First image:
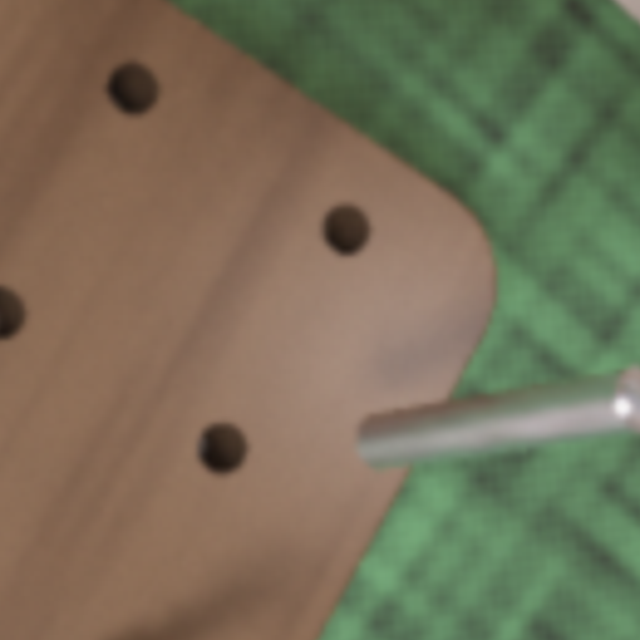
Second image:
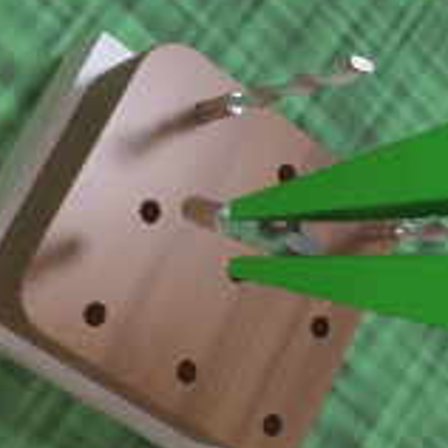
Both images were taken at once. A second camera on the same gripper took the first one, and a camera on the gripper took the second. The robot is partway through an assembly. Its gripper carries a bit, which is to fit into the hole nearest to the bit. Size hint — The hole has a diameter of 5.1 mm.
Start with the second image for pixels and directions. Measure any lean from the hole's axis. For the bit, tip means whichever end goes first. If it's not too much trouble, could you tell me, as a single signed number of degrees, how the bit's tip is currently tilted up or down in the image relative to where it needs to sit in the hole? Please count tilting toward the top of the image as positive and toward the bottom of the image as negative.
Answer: +4°
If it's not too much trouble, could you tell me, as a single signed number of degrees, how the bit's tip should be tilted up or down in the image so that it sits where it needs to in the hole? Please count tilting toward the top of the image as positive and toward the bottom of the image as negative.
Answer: -4°
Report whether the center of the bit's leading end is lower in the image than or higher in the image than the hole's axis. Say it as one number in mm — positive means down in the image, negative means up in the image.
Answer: 0.5
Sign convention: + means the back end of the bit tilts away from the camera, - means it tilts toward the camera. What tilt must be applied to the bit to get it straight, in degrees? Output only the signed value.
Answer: +21
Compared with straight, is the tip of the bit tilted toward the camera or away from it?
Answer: The tip is tilted 21° away from the camera.
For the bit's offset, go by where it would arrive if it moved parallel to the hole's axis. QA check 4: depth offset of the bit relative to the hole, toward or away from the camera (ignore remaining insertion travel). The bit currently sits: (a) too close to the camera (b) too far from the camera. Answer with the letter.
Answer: a
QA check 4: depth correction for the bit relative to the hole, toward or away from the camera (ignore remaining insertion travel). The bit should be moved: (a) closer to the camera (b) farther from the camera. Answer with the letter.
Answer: b
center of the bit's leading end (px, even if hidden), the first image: [373, 442]
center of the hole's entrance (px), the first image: [222, 448]
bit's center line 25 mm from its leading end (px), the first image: [599, 406]
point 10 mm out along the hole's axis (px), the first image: [252, 451]
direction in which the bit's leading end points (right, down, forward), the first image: [-0.63, 0.12, 0.77]
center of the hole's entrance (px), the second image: [150, 211]
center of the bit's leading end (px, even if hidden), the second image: [193, 208]
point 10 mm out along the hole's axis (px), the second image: [174, 208]
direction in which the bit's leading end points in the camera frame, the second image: [0.02, -0.12, 0.99]
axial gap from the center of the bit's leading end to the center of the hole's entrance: 26.7 mm
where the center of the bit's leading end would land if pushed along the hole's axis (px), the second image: [126, 216]
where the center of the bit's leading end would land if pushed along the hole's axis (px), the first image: [276, 435]
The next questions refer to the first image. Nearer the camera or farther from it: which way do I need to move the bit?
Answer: Nearer the camera.
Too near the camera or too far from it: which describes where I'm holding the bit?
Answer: Too far from it.
